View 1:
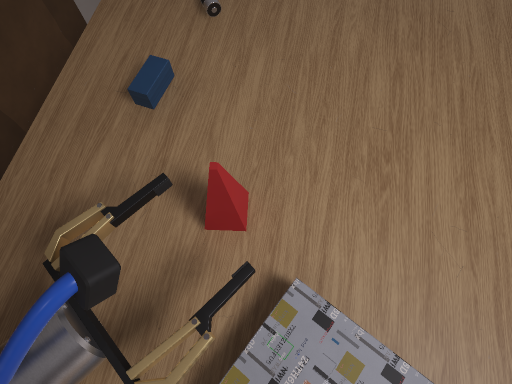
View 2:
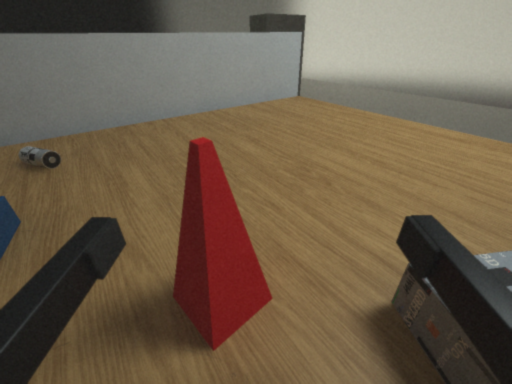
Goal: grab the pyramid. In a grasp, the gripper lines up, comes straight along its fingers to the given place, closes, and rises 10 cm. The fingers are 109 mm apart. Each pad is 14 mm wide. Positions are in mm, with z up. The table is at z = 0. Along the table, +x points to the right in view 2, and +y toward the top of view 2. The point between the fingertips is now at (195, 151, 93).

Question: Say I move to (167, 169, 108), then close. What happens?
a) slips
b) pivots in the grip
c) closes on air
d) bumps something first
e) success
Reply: c

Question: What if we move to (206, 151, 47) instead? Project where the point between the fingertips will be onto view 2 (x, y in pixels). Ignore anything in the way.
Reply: (284, 301)

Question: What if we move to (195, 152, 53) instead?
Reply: (260, 293)

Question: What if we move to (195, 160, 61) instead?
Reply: (260, 267)

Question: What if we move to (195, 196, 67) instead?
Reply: (259, 212)
